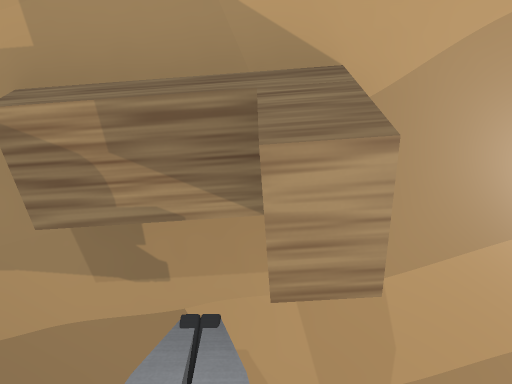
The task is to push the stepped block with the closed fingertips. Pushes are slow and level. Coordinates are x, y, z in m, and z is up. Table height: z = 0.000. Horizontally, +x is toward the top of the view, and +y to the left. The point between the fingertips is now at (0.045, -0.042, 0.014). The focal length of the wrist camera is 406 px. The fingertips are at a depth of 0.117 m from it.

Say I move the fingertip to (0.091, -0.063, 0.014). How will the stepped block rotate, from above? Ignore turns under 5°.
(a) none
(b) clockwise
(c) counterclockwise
c

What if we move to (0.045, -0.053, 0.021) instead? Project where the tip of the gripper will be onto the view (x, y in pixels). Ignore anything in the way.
(240, 341)
